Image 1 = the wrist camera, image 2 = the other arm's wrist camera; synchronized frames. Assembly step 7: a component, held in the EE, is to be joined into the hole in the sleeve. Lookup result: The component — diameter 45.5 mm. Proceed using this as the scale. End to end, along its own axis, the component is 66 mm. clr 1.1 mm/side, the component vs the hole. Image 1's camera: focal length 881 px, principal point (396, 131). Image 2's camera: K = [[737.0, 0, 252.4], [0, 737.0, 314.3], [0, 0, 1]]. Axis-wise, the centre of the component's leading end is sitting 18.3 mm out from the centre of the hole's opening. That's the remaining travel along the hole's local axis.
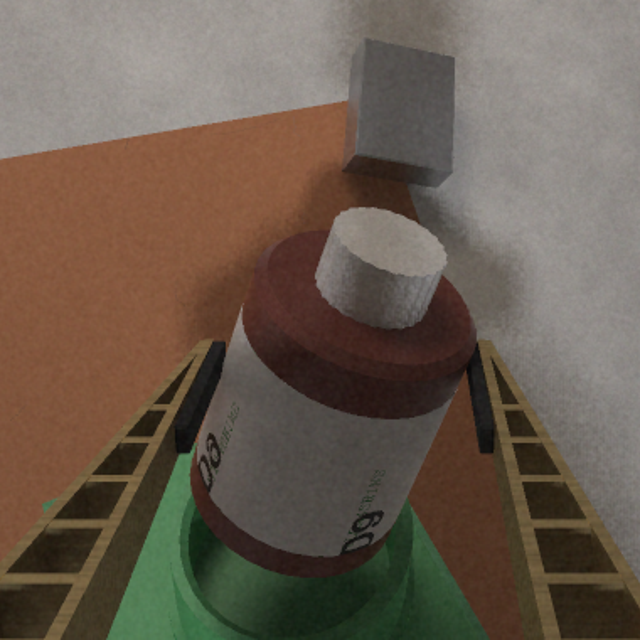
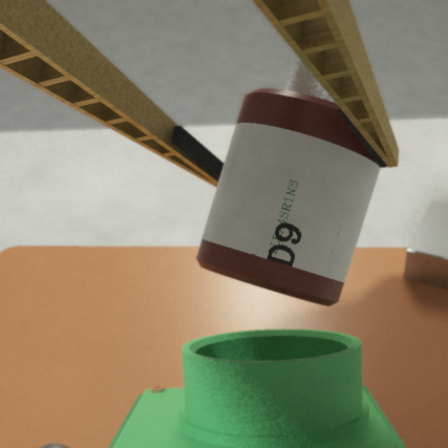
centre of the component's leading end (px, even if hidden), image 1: (292, 491)
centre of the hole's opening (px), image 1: (293, 525)
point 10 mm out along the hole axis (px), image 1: (293, 501)
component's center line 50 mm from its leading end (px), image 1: (364, 308)
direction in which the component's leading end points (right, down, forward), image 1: [-0.33, 0.87, 0.37]
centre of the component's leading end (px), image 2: (265, 286)
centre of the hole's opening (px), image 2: (271, 343)
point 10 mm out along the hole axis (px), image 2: (270, 311)
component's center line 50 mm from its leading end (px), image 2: (313, 127)
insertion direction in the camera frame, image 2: [0.04, 0.99, 0.14]
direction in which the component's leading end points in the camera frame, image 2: [-0.29, 0.95, 0.08]
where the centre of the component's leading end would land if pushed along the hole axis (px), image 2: (267, 345)
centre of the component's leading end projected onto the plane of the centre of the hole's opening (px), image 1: (291, 536)

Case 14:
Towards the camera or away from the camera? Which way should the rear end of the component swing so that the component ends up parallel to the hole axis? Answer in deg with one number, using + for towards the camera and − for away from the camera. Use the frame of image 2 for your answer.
4

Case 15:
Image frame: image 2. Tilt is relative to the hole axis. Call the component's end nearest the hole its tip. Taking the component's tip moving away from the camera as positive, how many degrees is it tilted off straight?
-4°

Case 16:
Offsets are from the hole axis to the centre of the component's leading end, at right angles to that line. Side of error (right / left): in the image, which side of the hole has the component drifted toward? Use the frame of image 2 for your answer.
Left

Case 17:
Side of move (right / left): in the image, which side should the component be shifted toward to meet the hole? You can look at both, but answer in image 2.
Right

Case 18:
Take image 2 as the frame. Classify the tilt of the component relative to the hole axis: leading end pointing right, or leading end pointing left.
left

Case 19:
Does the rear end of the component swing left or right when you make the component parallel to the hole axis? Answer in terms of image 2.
left

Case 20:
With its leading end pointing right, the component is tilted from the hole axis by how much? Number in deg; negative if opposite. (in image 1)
-16

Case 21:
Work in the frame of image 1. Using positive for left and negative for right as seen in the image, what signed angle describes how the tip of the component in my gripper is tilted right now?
16°

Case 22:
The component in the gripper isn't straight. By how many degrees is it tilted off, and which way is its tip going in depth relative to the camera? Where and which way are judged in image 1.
11°, tip toward the camera

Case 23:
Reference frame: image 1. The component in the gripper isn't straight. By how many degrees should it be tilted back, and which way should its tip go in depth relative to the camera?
11°, tip away from the camera
